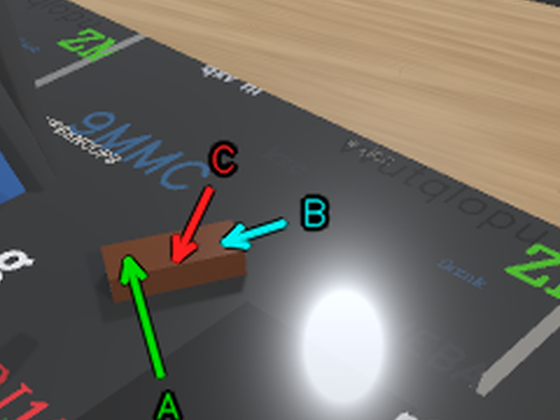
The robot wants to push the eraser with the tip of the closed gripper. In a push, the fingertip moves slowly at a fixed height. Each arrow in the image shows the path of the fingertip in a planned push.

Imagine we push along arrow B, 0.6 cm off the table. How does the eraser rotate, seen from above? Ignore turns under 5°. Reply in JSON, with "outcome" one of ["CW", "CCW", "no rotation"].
{"outcome": "no rotation"}

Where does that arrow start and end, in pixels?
From (282, 223) to (225, 242)
